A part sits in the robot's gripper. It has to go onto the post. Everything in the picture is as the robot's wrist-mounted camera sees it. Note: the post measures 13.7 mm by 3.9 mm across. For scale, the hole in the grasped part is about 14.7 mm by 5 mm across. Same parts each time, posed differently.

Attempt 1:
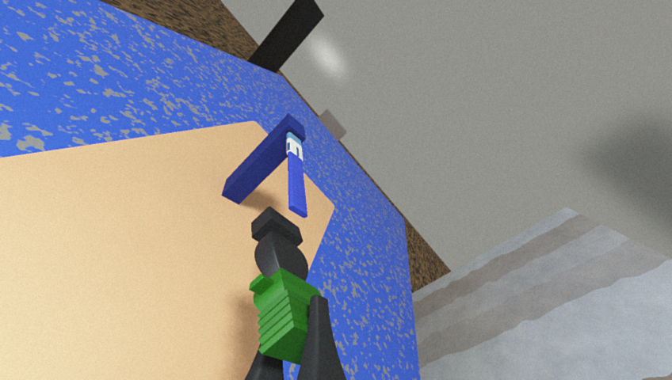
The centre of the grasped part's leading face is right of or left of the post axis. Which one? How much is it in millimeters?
left, 12.9 mm
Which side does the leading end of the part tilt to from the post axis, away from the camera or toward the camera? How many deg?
away, 10°
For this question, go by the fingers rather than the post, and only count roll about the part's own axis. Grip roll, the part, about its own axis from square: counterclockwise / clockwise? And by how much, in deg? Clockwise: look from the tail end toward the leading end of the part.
clockwise, 5°
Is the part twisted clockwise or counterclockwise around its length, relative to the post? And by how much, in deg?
clockwise, 6°
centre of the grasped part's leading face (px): (276, 225)
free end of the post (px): (298, 212)
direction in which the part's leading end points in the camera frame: [-0.31, -0.46, 0.83]

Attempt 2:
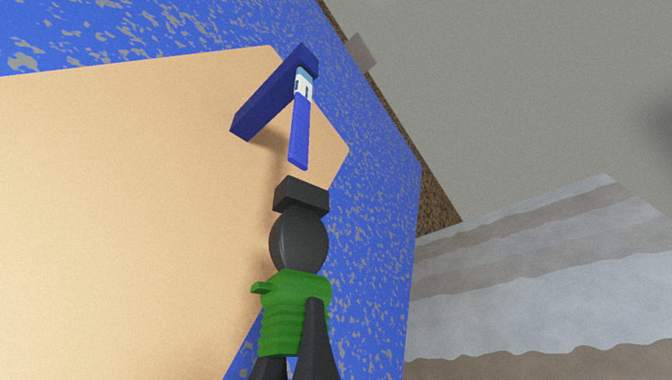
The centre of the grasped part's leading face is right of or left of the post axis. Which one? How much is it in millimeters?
right, 3.3 mm
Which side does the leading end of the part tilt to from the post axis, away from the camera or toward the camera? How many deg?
0°
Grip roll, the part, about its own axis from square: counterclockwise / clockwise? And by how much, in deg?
counterclockwise, 12°
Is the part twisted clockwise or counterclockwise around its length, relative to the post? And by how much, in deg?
counterclockwise, 11°
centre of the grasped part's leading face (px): (302, 190)
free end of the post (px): (297, 164)
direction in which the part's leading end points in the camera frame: [-0.04, -0.80, 0.60]
